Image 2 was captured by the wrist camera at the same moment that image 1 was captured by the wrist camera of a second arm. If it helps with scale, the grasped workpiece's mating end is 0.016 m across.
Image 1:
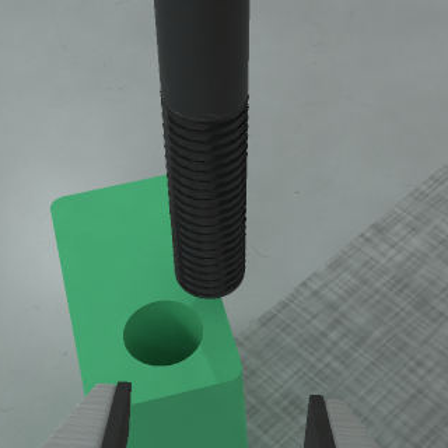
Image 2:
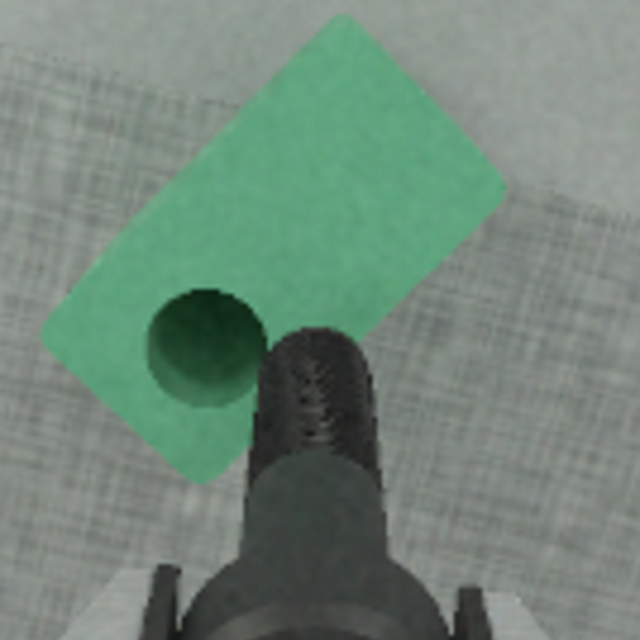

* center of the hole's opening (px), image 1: (163, 332)
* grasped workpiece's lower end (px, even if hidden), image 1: (209, 271)
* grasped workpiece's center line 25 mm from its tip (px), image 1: (207, 195)
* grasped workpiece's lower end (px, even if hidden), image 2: (315, 378)
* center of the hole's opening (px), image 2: (206, 349)
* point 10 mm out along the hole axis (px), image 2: (201, 365)
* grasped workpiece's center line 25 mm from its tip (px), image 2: (314, 435)
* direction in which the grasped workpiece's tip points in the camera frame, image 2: [-0.02, -0.30, 0.95]
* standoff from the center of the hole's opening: 5.8 mm
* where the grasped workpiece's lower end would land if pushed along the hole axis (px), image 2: (315, 368)
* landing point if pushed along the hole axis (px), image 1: (211, 288)
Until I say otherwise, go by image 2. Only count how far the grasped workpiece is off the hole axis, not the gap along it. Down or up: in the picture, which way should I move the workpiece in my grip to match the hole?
up
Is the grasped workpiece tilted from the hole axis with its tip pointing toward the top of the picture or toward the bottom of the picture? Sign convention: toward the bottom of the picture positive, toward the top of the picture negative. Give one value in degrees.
-3.0
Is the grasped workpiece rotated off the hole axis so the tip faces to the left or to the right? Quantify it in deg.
0.4 degrees left
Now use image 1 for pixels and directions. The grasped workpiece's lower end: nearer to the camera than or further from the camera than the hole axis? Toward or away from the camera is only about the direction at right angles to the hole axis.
further
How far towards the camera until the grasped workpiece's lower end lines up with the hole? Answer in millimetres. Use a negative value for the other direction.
10.2
